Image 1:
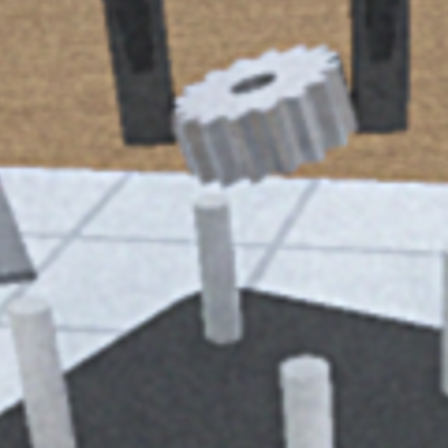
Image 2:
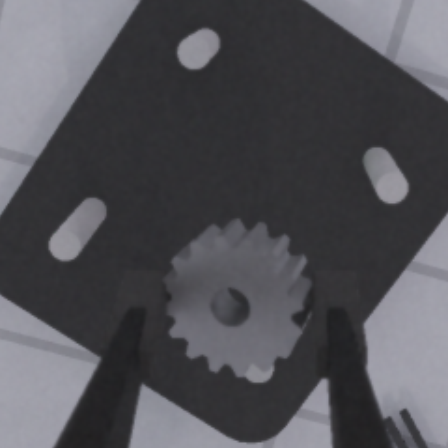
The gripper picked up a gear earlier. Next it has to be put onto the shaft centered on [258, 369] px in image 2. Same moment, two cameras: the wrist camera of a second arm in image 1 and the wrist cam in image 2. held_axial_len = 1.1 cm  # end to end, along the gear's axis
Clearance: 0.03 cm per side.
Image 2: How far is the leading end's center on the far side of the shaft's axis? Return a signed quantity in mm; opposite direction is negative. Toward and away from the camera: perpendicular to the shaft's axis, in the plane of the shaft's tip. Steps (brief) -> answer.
Image 2: leading end at [245, 286], shaft at [258, 369]
Image 1: leading end at [274, 146], shaft at [304, 367]
Let g be the gap along the axis, d the offset away from image 2's camera, and s the offset to the right in image 2
s ≈ -4.2 mm
In image 2 it looks -16.5 mm out along the axis: 0.46 g + 0.89 d + 0.02 s = -16.5
In image 1 it looks 36.6 mm out along the axis: 0.9 g - 0.43 d - 0.02 s = 36.6
Solving: g = 25.5 mm, d = -31.6 mm
Answer: -31.6
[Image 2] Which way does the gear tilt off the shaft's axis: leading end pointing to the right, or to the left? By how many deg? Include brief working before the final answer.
Leading end at [245, 286]
10 mm back along its center line: [231, 305]
If it were straight, that would be at [243, 305]
The difference has a component of 12.3 px to the left
At about 5.05 px/mm, that's 12.3 / 5.05 = 2.4 mm
Its rear end leans asin(2.4 / 10) = 14° that way, so its leading end points to the right
Answer: Right, 14 degrees
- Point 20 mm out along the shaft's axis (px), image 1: [297, 247]
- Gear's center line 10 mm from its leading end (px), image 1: [254, 88]
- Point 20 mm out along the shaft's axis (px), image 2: [255, 412]
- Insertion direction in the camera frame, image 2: [0.00, -0.19, 0.98]
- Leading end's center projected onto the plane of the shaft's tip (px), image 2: [249, 246]
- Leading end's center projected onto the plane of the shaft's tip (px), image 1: [284, 289]
